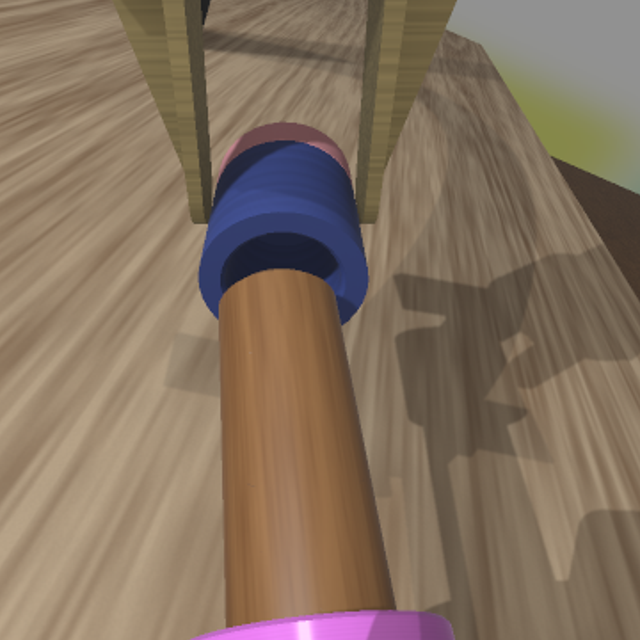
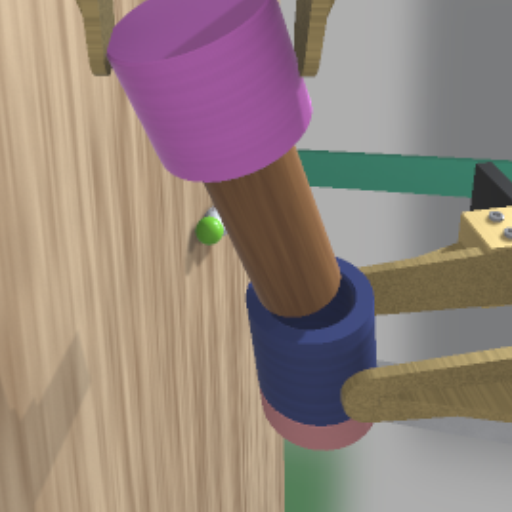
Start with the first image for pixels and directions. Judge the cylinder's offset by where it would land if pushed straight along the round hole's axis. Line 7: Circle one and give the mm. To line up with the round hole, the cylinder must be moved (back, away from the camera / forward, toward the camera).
Forward, toward the camera, 2 mm

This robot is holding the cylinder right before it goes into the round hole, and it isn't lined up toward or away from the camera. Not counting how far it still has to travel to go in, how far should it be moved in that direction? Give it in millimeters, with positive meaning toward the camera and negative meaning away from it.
+2 mm

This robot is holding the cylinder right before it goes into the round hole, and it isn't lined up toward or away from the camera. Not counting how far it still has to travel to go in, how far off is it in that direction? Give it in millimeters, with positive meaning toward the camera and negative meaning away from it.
-2 mm

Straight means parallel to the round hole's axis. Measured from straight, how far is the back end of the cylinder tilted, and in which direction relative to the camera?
12.3°, away from the camera

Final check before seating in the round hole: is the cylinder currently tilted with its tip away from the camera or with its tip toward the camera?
It is tilted with its tip 12.3° toward the camera.

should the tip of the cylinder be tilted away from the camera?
yes

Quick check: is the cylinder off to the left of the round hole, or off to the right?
It's off to the left.

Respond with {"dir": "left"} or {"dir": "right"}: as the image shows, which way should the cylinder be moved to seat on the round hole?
{"dir": "right"}

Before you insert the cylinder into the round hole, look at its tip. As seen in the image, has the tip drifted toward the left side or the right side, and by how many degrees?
The left side, 6.2 degrees
